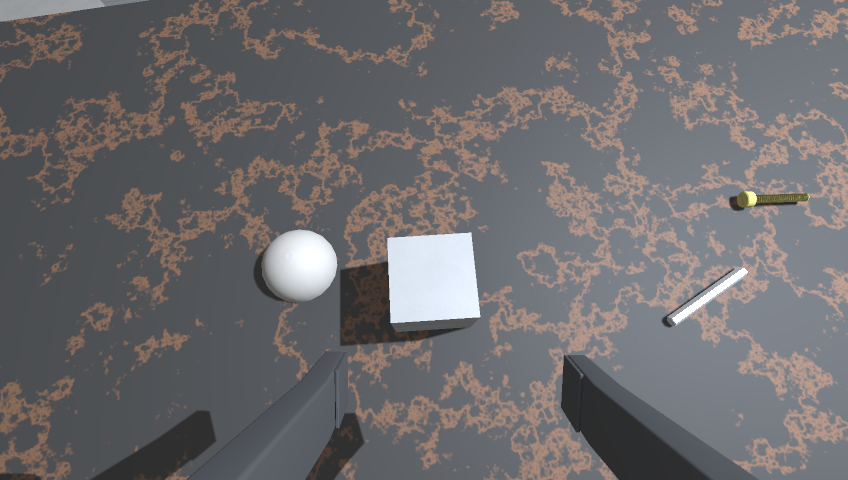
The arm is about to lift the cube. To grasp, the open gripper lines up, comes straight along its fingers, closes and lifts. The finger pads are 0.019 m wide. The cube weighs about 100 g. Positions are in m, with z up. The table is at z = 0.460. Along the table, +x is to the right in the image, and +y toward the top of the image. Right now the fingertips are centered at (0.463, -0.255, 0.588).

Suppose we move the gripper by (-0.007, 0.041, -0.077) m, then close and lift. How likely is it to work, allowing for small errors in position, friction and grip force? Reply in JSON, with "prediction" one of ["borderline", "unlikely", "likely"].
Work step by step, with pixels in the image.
Open fingertips: (365, 297) and (496, 299)
Their height above the table: 0.050 m
Way in: clear.
The fingers overlap it by 0.003 m from their tips.
Width at the pads: 0.048 m
Once gripped, the pads press on it about 5° from head-on.
Weight: about 100 g
Center of mass: (431, 285)
The pads can hold that.
Answer: {"prediction": "likely"}

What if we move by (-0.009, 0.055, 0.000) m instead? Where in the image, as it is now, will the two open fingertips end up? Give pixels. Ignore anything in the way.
(332, 225) and (523, 228)
